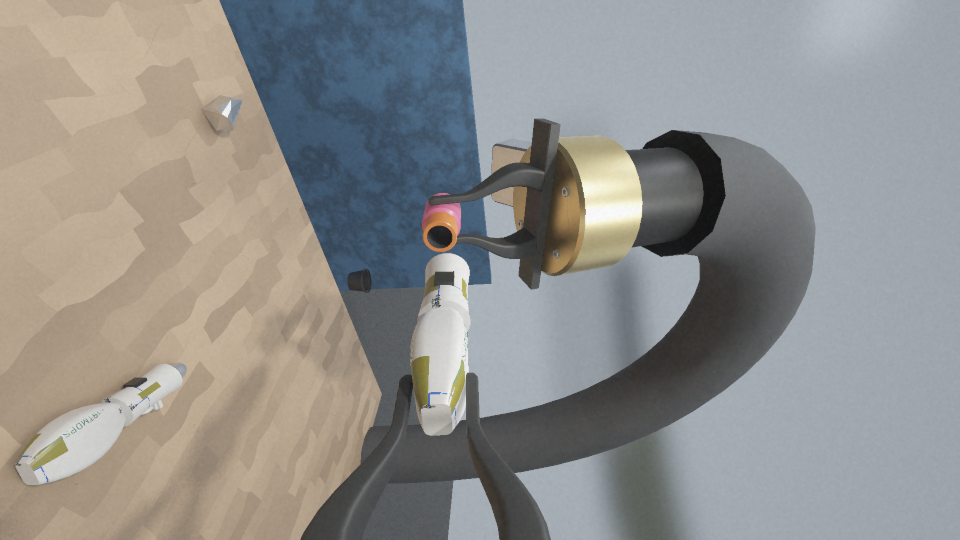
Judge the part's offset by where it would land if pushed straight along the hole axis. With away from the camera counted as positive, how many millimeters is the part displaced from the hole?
7.3 mm

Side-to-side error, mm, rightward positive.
4.9 mm

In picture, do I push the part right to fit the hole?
No
